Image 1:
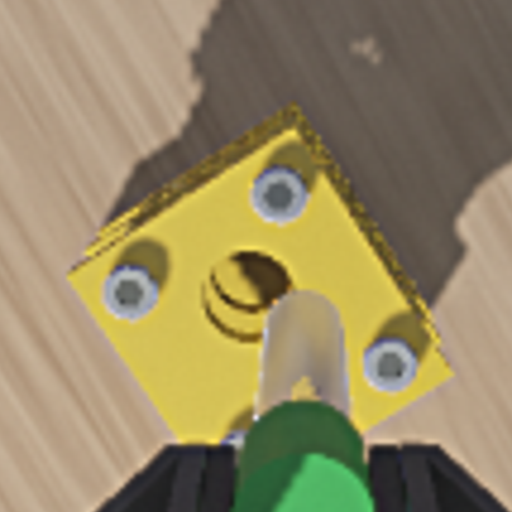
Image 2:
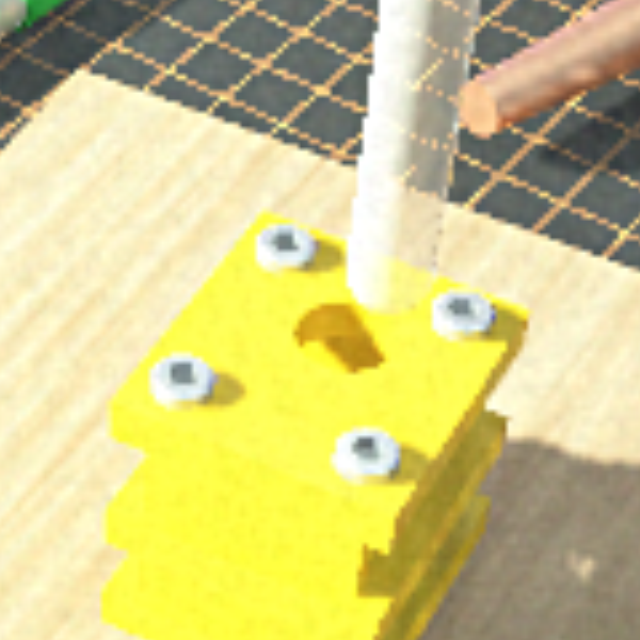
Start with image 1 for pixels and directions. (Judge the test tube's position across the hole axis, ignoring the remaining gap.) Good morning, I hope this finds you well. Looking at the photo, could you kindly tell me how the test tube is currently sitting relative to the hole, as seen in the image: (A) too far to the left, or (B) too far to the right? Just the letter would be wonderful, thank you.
B
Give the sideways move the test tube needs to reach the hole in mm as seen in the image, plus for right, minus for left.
-6.5 mm
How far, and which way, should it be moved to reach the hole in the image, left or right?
6.5 mm left
